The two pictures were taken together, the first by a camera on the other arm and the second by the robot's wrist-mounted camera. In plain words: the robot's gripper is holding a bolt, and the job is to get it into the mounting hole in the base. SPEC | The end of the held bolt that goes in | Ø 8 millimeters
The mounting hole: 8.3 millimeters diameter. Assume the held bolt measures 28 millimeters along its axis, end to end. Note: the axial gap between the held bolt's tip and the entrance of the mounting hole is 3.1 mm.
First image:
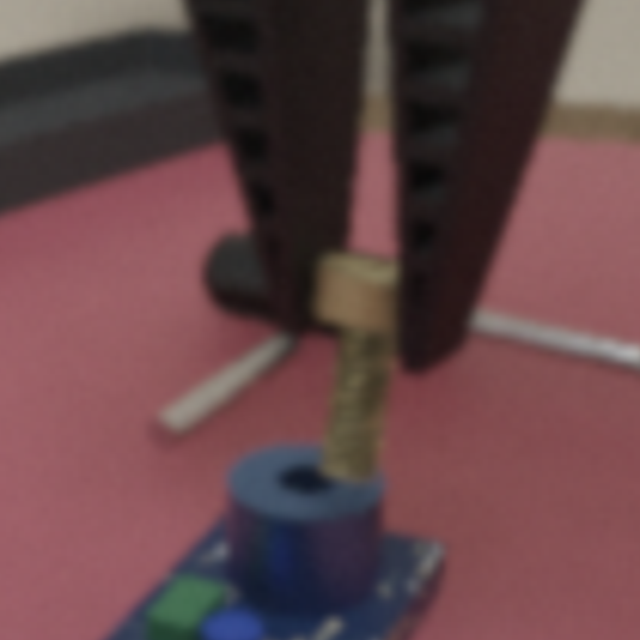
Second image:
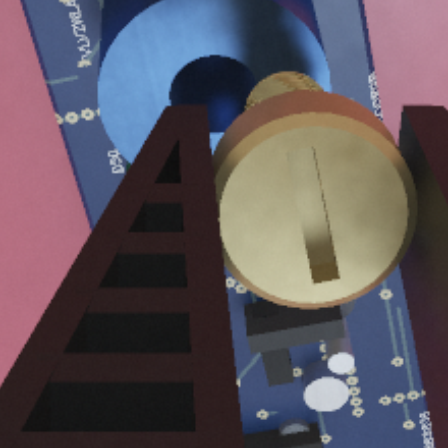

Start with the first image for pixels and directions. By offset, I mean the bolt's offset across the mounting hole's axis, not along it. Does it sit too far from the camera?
No.
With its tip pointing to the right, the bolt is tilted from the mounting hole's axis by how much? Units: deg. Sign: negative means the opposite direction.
-6
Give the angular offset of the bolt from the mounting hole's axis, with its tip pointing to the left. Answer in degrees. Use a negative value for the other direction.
6
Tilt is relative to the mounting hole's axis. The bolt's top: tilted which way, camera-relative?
Away from the camera.
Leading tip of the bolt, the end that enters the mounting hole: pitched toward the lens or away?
Toward the lens
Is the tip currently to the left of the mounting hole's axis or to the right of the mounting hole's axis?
right
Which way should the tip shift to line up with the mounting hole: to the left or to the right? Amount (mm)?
5.5 mm left
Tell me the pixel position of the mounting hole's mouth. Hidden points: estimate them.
[306, 479]
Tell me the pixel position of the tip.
[347, 473]
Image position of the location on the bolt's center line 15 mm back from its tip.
[365, 363]
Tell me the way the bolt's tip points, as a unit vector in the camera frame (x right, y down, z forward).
[-0.10, 0.94, 0.33]
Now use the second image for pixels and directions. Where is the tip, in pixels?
[286, 111]
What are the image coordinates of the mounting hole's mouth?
[213, 94]
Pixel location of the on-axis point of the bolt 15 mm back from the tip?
[299, 162]
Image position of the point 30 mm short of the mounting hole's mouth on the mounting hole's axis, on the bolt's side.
[231, 290]
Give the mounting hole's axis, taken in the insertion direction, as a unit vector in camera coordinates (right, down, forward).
[0.00, -0.54, 0.84]
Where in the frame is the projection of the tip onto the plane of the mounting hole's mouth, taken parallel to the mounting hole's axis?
[284, 94]
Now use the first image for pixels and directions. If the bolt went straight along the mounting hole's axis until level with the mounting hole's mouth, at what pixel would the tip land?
[346, 493]
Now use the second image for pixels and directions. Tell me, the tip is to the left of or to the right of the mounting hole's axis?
right
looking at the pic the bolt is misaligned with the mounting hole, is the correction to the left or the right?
to the left
